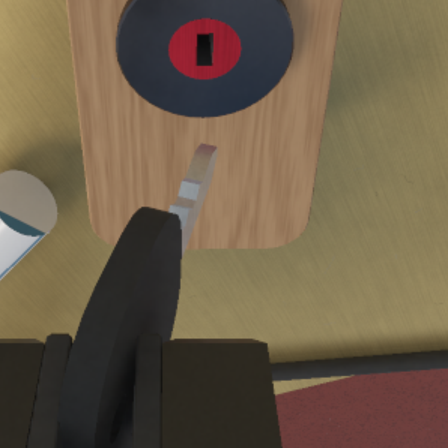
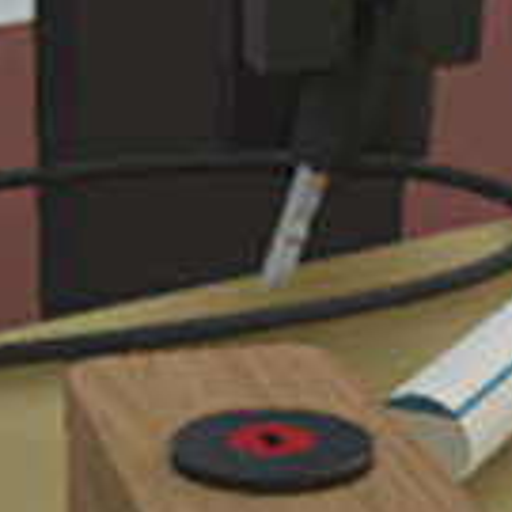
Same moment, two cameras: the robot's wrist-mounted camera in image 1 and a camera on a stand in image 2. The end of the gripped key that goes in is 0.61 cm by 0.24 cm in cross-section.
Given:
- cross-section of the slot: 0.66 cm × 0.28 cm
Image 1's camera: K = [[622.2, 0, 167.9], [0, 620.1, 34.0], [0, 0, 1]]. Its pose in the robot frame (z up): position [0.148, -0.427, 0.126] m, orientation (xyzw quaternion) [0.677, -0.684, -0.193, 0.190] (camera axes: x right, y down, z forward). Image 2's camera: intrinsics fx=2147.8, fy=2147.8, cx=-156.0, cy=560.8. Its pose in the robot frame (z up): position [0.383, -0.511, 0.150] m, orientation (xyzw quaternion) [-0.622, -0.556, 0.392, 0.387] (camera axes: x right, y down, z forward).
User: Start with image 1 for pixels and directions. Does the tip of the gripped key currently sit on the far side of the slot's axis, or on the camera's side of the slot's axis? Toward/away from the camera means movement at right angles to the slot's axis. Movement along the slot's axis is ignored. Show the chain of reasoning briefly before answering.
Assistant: Image 1: leading end at x=209, y=149, slot at x=204, y=49
Image 2: leading end at x=271, y=293, slot at x=271, y=439
Let g be the gap along the axis, d the offset away from image 1's camera, and s the offset to the right in image 1
s ≈ -0.7 mm
In image 1 it looks 14.2 mm out along the axis: 0.54 g + 0.84 d = 14.2
In image 2 it looks 21.1 mm out along the axis: 0.94 g + 0.32 d - 0.12 s = 21.1
Solving: g = 21.3 mm, d = 3.2 mm
Final answer: far side
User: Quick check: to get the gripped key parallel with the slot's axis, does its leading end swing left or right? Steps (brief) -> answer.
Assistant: Leading end at x=209, y=149
30 mm back along its center line: x=132, y=336
If it were straight, that would be at x=225, y=352
The difference has a component of 91.9 px left
At about 9.86 px/mm, that's 91.9 / 9.86 = 9.3 mm
Its rear end leans asin(9.3 / 30) = 18° that way, so its leading end points right
Final answer: left
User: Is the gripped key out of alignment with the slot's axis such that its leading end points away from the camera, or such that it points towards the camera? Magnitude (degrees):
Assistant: away, 2°
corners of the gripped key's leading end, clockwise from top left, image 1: x=201, y=143, x=217, y=146, x=217, y=156, x=200, y=153
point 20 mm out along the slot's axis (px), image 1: x=211, y=126
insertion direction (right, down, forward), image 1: [0.00, -0.52, 0.85]
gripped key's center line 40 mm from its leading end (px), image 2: x=368, y=20
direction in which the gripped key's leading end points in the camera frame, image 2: [-0.26, 0.89, 0.37]
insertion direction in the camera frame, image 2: [0.06, 0.92, 0.39]
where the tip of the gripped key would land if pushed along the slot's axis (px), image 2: x=268, y=432
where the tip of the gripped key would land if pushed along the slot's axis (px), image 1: x=202, y=65
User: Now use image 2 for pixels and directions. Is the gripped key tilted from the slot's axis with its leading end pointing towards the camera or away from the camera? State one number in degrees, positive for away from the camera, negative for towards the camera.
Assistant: -4
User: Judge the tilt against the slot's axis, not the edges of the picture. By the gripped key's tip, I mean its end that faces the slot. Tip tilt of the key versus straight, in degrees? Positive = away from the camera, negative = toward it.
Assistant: -4°
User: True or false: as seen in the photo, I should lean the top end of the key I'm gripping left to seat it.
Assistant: True
